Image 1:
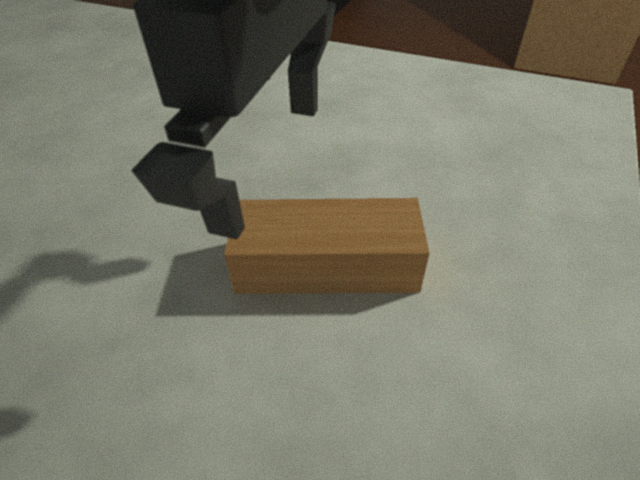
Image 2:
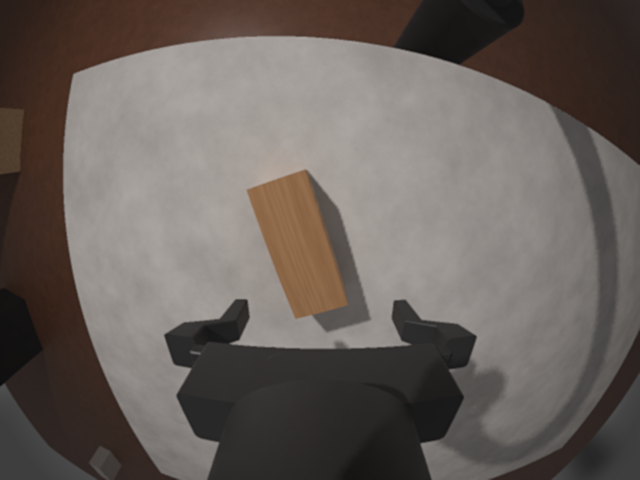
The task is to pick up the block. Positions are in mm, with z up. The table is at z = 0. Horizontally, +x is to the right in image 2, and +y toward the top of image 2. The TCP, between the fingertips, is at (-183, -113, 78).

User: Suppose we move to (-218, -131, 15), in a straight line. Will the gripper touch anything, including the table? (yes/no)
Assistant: yes
